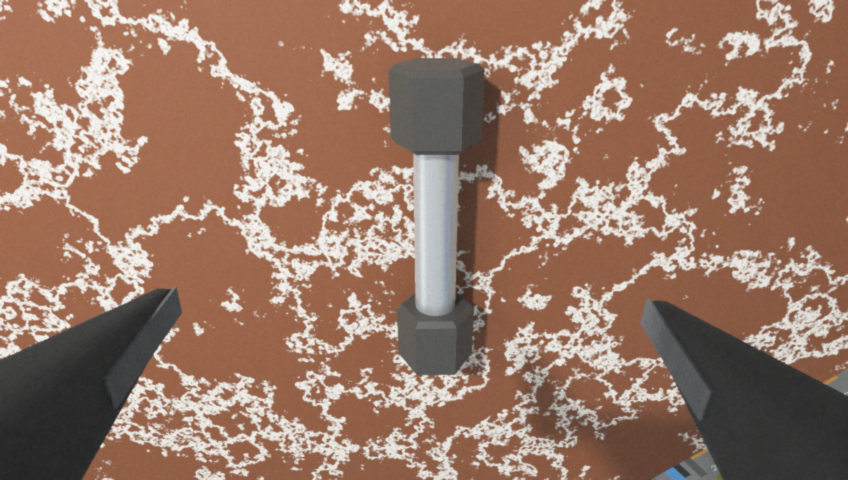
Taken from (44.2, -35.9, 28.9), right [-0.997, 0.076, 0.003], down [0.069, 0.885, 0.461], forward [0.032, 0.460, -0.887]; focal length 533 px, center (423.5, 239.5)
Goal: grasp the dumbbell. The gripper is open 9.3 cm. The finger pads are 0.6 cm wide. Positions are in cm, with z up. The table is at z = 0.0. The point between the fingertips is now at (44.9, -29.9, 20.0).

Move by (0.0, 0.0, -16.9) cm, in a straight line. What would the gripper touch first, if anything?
Nothing

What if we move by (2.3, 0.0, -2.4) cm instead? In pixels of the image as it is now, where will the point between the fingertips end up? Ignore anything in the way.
(318, 255)

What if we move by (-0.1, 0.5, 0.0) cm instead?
(421, 325)

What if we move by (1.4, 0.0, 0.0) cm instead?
(343, 310)

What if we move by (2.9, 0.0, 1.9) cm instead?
(244, 380)
